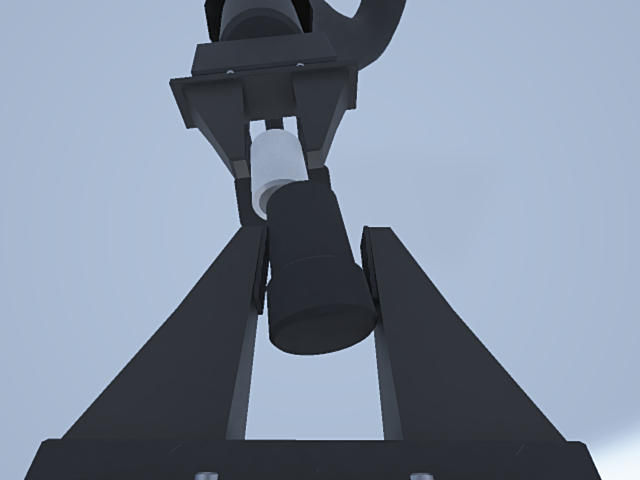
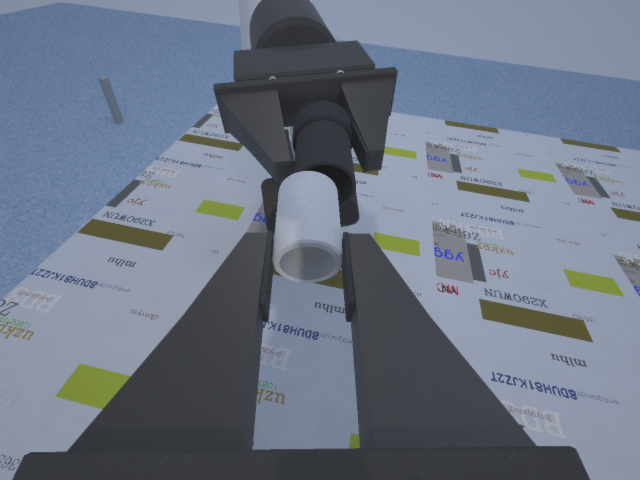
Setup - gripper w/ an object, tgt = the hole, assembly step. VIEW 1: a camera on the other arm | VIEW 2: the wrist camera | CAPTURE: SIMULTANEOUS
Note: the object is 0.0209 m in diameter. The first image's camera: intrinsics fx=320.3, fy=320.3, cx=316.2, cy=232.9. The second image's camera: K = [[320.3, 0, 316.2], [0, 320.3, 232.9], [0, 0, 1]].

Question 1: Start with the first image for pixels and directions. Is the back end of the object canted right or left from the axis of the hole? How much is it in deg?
0°
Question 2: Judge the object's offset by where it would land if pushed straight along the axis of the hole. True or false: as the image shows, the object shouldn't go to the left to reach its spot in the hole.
True
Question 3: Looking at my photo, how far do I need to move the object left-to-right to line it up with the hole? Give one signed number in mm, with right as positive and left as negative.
+6.2 mm
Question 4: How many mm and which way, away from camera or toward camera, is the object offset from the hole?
2.8 mm away from the camera.
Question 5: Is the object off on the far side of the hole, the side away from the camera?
Yes
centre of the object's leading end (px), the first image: [282, 202]
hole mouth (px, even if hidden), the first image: [302, 208]
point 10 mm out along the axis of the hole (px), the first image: [298, 188]
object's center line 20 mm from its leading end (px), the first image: [278, 166]
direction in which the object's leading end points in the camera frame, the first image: [0.15, 0.75, -0.64]
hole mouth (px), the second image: [324, 188]
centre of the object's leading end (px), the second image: [308, 194]
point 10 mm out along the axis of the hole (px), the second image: [325, 206]
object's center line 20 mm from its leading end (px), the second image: [307, 237]
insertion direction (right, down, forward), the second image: [-0.01, -0.75, 0.67]
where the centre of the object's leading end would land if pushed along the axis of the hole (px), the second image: [308, 181]
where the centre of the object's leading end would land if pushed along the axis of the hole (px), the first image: [284, 216]
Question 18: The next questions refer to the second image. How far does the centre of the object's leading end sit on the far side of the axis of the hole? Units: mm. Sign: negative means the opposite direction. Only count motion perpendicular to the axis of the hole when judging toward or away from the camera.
-3.2
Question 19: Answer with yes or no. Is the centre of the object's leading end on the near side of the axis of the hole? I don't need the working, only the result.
yes
